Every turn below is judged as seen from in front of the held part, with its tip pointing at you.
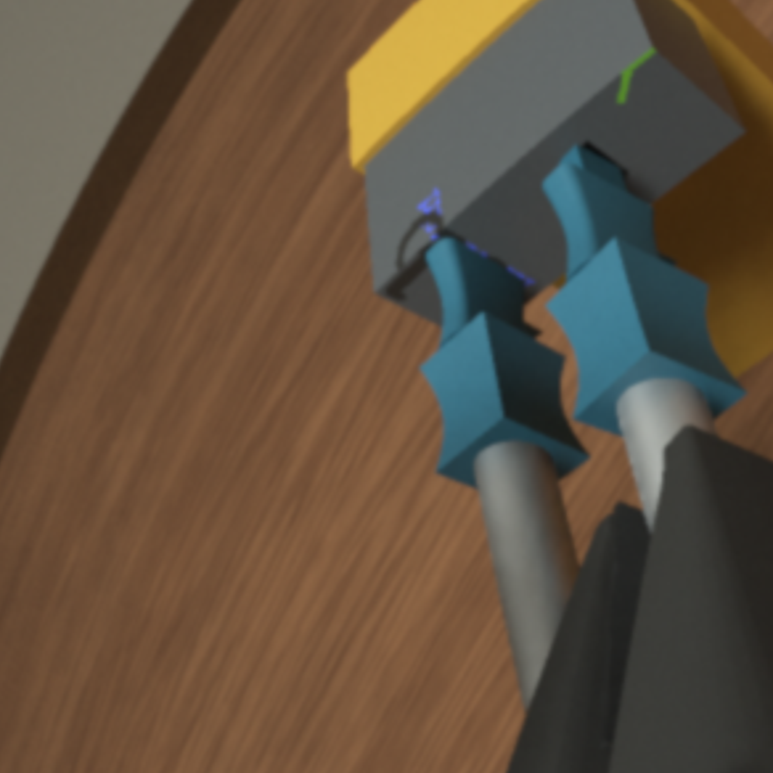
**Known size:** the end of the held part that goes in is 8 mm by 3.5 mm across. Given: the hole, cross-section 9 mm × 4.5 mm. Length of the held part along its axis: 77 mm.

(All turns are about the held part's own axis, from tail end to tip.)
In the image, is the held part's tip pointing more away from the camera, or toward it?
Away

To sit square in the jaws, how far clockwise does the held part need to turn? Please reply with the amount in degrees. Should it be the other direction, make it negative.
12
